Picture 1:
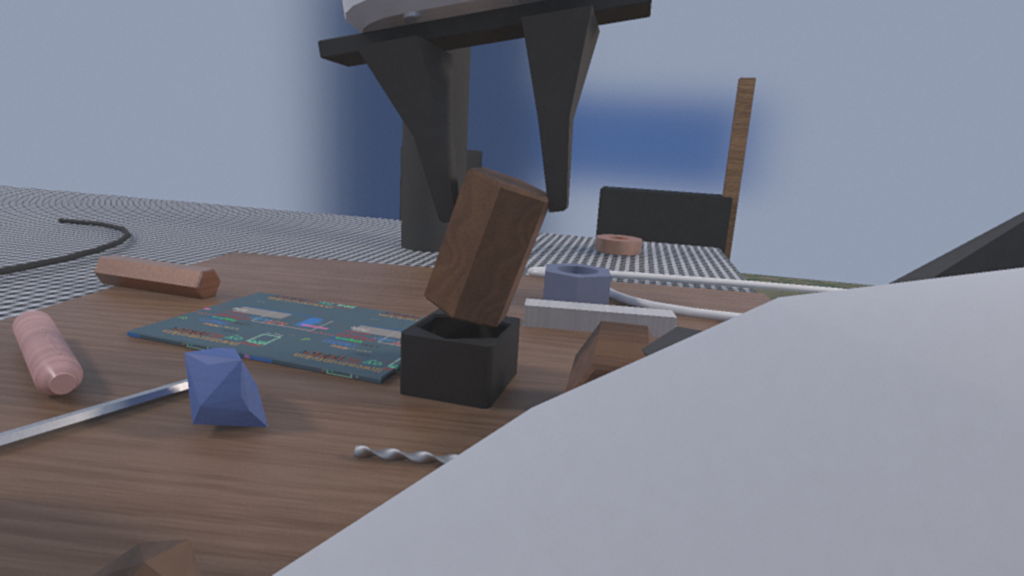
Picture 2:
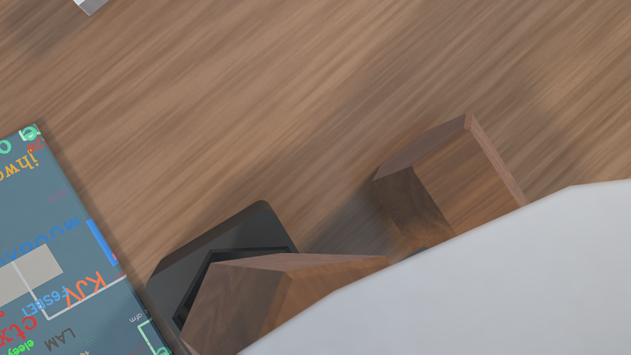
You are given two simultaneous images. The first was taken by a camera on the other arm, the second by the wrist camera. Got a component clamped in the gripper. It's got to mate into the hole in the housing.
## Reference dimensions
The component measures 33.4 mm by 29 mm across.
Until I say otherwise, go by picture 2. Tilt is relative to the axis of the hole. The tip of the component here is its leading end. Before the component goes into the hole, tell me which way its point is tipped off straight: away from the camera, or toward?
Away

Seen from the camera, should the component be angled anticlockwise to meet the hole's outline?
No

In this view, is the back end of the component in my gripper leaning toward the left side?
No
